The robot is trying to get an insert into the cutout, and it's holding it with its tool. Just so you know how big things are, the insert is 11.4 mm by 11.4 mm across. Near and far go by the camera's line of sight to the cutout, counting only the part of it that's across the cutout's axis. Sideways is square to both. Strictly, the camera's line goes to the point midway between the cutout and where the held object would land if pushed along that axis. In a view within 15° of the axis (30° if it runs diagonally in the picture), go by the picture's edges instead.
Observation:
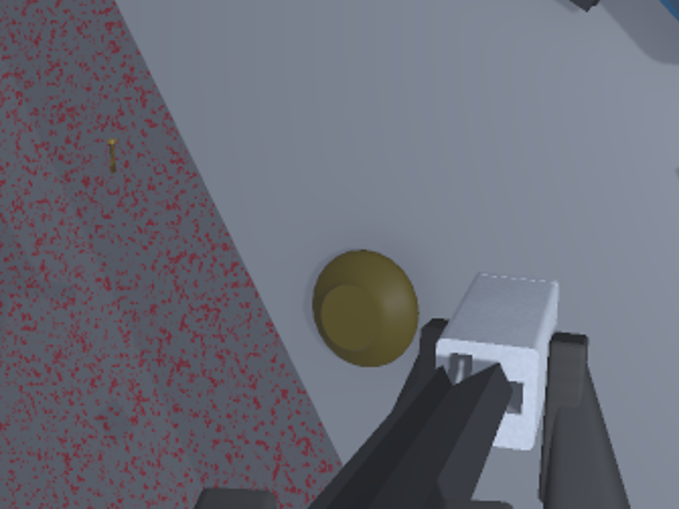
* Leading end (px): (473, 393)
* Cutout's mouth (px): (484, 394)
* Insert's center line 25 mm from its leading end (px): (448, 436)
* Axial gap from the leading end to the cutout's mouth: 1.3 mm
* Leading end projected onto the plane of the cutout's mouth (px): (474, 389)
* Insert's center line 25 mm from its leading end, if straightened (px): (438, 476)
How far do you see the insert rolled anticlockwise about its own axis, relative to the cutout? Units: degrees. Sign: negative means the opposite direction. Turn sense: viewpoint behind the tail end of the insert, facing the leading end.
31
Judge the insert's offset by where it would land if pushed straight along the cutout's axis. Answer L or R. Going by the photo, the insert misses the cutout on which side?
L
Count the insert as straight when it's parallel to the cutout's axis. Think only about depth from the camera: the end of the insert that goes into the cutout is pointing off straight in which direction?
Away from the camera
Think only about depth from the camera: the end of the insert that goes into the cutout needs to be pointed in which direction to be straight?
Toward the camera
